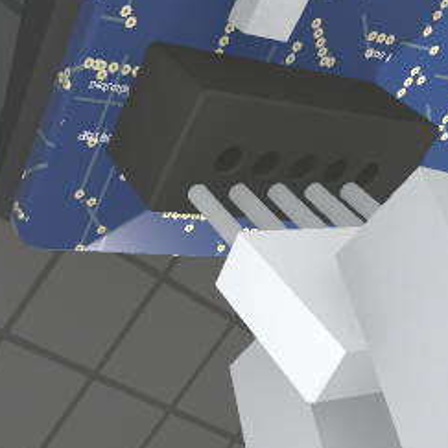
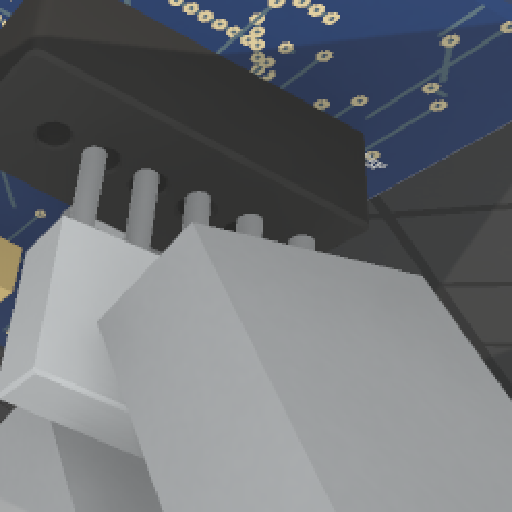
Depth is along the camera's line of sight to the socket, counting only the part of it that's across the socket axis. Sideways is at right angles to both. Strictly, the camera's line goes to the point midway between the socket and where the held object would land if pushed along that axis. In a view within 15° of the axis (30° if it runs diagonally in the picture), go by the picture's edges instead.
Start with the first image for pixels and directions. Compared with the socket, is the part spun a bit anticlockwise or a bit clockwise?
anticlockwise

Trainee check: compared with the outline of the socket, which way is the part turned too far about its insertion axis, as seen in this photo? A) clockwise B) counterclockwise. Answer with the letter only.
B

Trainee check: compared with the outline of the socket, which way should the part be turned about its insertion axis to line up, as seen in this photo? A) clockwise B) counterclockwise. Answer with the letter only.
A

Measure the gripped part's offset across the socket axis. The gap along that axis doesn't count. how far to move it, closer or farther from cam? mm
farther, 2.0 mm

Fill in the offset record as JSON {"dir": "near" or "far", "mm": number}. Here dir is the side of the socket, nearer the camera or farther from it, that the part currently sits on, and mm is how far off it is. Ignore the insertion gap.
{"dir": "near", "mm": 2.0}

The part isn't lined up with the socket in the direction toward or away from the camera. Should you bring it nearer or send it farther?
Farther

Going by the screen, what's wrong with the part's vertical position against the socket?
It's low

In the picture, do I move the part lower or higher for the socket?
Move it higher in the picture.

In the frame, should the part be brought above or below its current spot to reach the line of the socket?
Above
